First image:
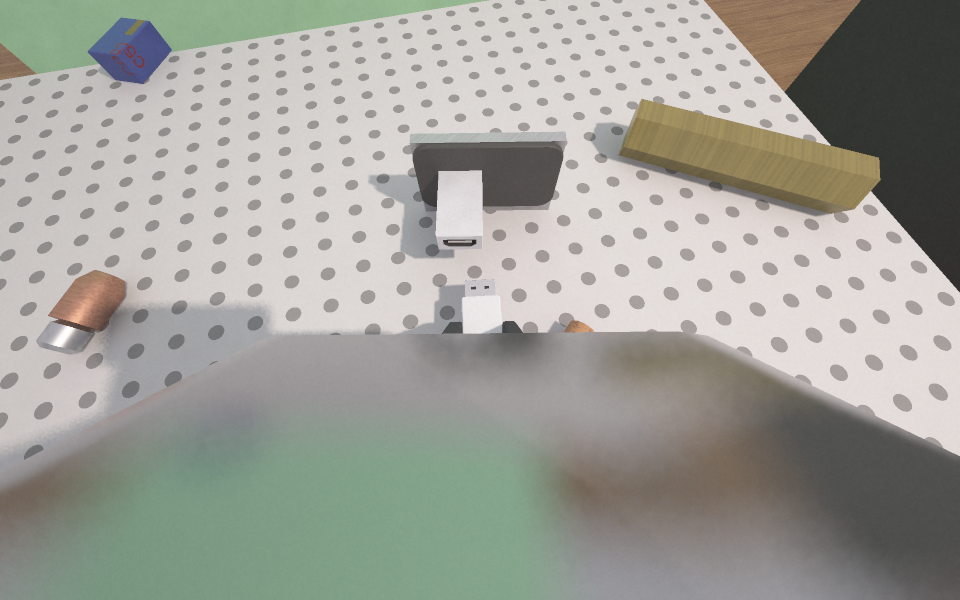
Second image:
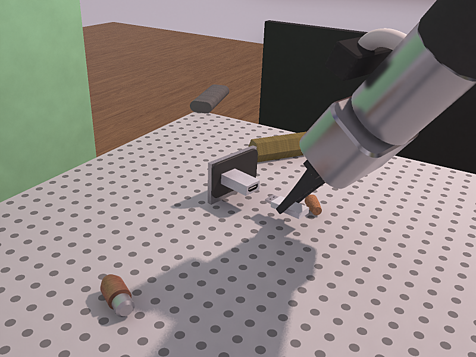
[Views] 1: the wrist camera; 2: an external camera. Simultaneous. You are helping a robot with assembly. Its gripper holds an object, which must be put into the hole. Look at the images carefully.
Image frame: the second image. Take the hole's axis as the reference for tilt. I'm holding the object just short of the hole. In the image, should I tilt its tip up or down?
Up
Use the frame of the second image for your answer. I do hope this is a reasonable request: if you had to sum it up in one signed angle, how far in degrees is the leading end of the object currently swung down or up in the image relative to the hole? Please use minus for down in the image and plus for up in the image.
-3°
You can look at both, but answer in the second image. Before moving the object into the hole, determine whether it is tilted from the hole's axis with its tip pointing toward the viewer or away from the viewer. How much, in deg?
Toward, 1 deg
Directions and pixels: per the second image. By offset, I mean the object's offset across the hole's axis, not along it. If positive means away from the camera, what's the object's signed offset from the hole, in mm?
+13.0 mm
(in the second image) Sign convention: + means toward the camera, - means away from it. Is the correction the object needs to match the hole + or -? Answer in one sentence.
The correction is +.
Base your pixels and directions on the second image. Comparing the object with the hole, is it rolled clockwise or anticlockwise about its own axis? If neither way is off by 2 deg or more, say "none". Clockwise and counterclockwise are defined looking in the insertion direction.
none
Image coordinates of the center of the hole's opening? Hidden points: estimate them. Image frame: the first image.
(460, 243)
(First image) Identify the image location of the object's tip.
(479, 281)
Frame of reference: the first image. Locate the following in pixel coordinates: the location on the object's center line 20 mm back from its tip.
(481, 321)
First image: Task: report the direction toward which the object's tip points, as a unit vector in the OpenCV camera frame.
[-0.05, -0.91, 0.42]
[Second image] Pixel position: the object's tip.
(268, 198)
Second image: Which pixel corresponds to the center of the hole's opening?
(253, 188)
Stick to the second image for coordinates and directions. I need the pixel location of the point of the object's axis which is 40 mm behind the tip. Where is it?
(299, 211)
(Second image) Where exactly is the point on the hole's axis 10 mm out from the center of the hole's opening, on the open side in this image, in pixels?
(260, 191)
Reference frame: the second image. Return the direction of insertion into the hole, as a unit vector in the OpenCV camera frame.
[-0.72, -0.34, 0.61]
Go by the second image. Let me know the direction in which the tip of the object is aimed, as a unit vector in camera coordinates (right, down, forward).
[-0.75, -0.30, 0.59]
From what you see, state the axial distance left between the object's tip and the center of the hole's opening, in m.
0.0153 m
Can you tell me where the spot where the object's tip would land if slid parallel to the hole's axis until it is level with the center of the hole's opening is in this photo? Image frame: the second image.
(258, 193)
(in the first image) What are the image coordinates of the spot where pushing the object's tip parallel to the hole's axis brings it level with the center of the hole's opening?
(479, 253)
